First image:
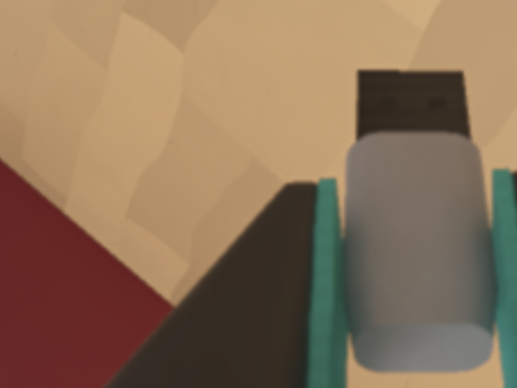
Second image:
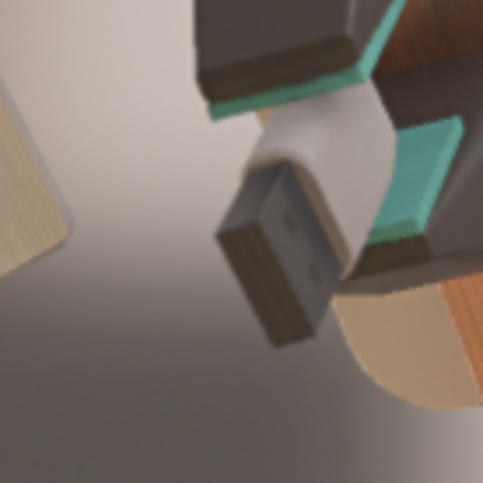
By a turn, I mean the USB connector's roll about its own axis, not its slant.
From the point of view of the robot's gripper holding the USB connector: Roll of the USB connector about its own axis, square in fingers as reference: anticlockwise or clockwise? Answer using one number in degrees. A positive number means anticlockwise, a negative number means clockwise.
-5
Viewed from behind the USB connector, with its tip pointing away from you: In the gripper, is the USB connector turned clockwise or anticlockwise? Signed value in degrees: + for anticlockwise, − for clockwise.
-5
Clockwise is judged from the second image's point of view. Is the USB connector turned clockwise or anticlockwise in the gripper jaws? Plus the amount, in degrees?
5° anticlockwise
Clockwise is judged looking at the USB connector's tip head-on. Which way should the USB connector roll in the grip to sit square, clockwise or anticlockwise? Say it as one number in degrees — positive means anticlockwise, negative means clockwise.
-5
